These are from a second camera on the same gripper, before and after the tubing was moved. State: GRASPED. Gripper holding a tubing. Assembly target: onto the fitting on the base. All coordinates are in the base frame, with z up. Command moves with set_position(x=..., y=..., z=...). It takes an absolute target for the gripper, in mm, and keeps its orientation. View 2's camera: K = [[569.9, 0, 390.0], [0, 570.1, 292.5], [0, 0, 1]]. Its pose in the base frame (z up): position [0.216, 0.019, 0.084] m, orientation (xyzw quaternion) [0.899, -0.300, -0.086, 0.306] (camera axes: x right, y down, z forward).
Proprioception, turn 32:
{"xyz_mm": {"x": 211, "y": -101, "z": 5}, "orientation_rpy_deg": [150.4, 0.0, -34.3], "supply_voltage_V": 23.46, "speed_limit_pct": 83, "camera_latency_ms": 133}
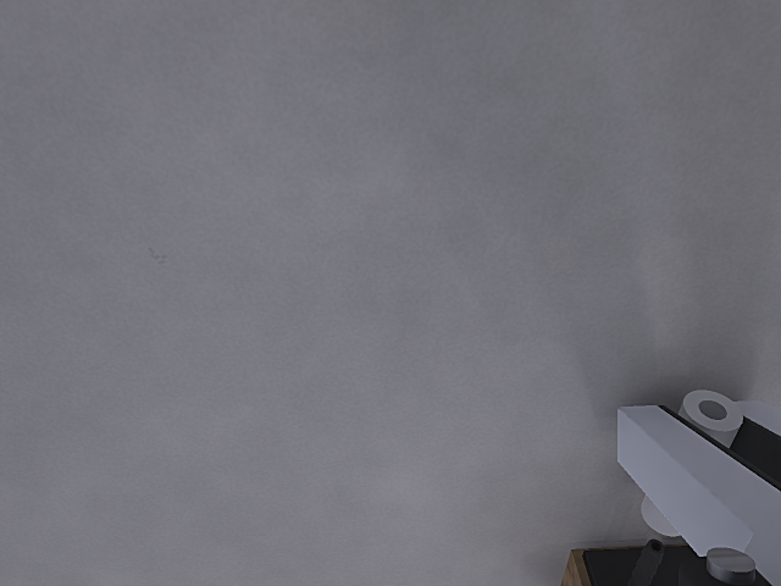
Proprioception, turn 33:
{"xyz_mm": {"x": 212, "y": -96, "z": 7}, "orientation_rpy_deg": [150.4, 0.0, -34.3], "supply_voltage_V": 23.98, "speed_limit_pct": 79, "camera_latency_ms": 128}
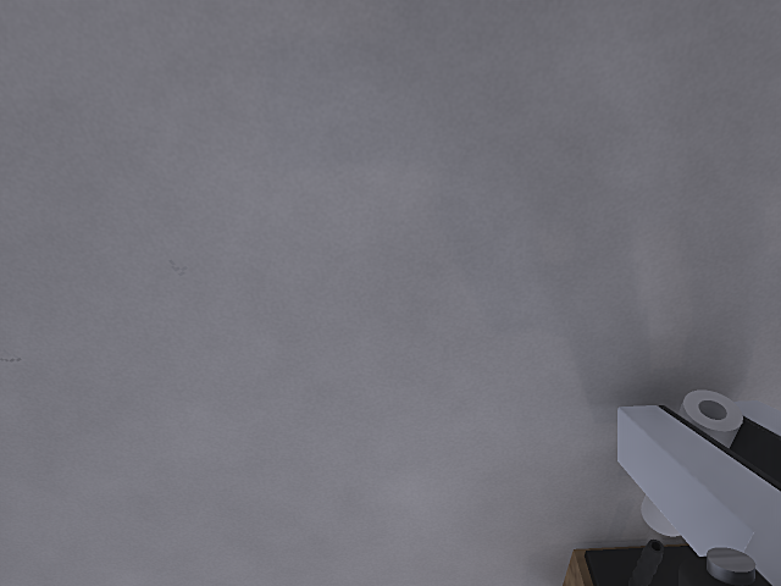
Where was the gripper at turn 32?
{"x": 211, "y": -101, "z": 5}
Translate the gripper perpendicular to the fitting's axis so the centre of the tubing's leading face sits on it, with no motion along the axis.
set_position(x=212, y=-96, z=9)
